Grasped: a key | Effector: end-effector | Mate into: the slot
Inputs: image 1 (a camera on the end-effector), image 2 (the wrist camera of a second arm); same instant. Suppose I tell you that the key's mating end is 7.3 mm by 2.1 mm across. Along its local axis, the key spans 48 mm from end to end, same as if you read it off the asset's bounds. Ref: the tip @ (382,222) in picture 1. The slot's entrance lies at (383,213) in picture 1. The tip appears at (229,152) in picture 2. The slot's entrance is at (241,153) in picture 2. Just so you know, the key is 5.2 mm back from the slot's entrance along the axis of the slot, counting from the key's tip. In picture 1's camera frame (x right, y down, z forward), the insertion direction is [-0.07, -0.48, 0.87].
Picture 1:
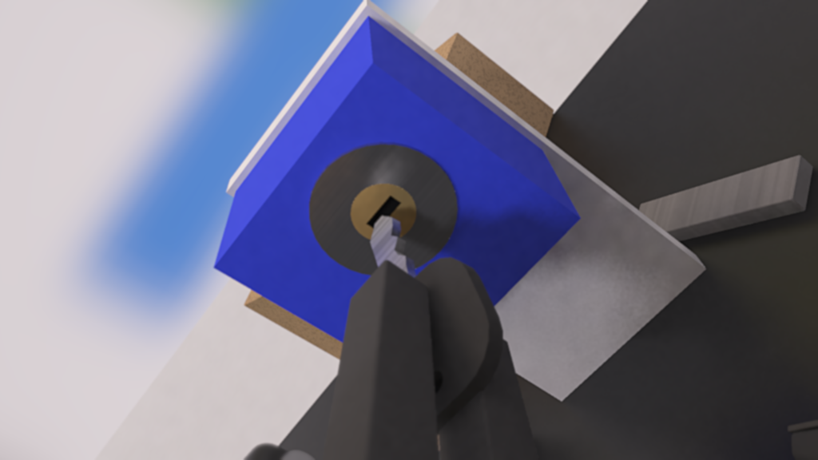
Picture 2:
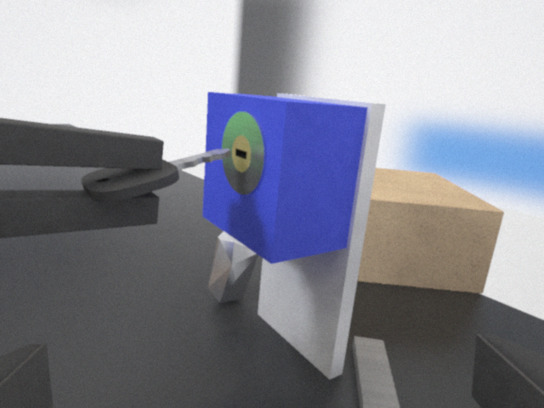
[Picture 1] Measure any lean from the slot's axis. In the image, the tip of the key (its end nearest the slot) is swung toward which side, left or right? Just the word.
left
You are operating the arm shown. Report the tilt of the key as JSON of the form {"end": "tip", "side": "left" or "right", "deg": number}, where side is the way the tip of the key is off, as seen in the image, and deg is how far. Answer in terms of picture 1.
{"end": "tip", "side": "left", "deg": 9}
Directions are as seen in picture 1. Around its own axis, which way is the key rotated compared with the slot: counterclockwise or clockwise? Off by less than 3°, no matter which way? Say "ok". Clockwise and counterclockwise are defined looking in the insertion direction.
ok
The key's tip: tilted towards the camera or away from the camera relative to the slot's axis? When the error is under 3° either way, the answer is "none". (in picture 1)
towards
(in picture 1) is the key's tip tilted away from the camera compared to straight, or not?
no
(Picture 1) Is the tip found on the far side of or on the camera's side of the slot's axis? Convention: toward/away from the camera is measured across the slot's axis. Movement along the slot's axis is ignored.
camera's side
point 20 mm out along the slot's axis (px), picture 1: (388,264)
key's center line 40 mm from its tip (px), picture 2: (114,182)
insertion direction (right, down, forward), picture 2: [0.82, -0.09, 0.57]
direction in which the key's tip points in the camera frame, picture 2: [0.82, -0.30, 0.49]
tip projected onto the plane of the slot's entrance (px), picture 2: (241,151)
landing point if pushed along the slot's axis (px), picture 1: (381,209)
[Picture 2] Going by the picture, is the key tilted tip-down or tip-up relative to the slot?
tip-up
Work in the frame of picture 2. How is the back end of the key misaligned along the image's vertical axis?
Tilted down
